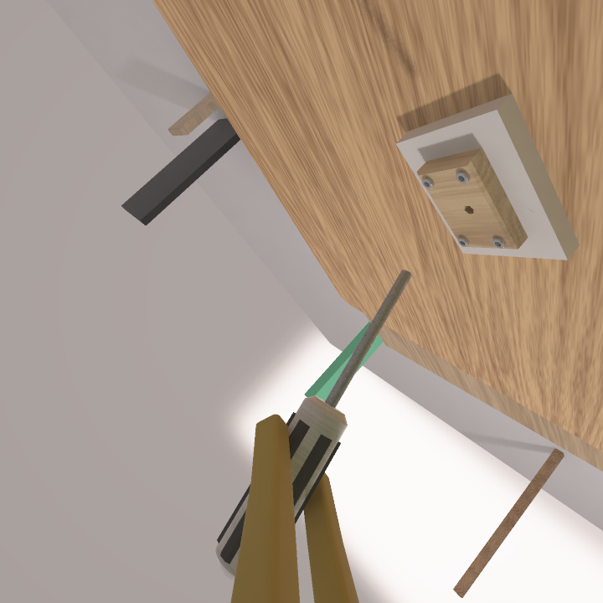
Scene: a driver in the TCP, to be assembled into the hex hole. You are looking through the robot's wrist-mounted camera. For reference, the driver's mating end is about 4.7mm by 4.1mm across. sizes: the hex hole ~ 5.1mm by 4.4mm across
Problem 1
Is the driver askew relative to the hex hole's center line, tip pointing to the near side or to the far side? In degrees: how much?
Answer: near side, 3 deg
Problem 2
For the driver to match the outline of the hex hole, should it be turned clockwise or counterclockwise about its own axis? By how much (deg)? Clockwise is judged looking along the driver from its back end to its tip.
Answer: Unclear from this view: probably between 3 deg clockwise and 32 deg counterclockwise. A closer look or another angle would help.
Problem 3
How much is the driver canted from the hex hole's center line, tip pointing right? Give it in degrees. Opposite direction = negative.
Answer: -11
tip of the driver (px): [407, 272]
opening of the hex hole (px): [469, 209]
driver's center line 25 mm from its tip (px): [377, 323]
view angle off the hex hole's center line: 55 deg
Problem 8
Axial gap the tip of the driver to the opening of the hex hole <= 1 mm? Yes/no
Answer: no
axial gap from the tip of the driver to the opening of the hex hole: 41.1 mm
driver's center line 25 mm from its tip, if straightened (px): [368, 315]
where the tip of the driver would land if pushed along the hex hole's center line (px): [466, 205]
